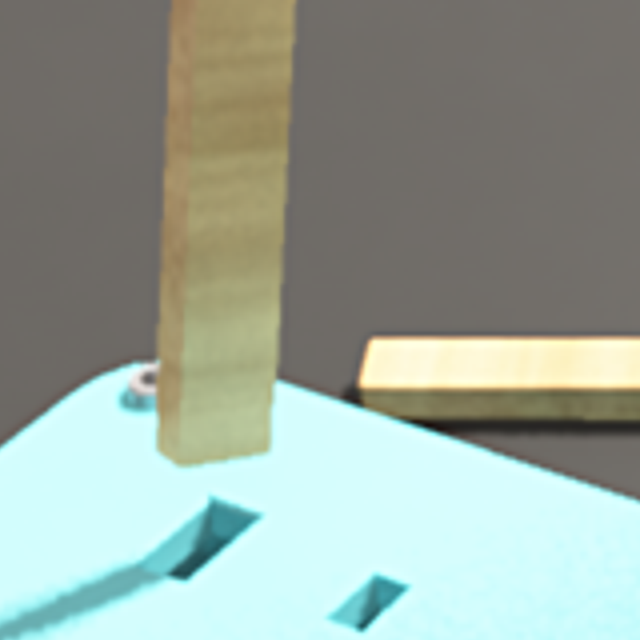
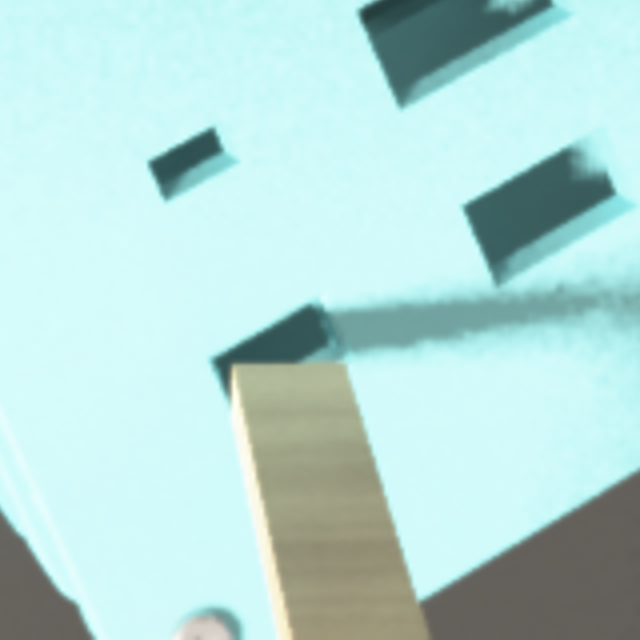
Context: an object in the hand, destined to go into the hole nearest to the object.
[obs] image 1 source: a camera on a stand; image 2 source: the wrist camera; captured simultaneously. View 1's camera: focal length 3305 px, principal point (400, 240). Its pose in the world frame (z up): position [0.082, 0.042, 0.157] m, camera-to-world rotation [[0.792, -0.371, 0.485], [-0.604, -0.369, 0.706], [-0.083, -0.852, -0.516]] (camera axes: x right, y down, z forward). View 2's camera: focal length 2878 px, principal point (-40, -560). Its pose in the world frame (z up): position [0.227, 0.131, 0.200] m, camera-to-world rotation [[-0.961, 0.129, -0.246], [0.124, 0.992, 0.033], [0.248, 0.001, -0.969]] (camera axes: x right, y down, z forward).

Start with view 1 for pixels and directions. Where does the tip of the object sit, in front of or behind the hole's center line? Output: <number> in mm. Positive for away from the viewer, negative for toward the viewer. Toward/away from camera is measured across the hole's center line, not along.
+0.4
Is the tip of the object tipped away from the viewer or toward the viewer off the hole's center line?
Toward
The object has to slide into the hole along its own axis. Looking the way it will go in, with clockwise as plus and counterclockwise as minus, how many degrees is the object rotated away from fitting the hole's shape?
+23°
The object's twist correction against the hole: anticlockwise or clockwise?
The twist correction is anticlockwise.
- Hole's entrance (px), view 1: (196, 538)
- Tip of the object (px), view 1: (213, 456)
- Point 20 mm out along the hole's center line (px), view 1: (160, 282)
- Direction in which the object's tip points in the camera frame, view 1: [-0.06, 0.95, 0.30]
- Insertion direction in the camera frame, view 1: [0.08, 0.85, 0.52]
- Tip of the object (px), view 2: (288, 386)
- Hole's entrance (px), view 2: (281, 359)
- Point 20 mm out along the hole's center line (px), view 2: (407, 468)
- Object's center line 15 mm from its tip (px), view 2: (320, 511)
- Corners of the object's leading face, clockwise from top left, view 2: (231, 362), (345, 359), (345, 411), (231, 413)
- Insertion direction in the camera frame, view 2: [-0.25, 0.00, 0.97]
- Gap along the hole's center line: 6.0 mm
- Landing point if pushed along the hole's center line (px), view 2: (254, 356)
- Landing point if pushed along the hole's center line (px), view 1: (223, 530)
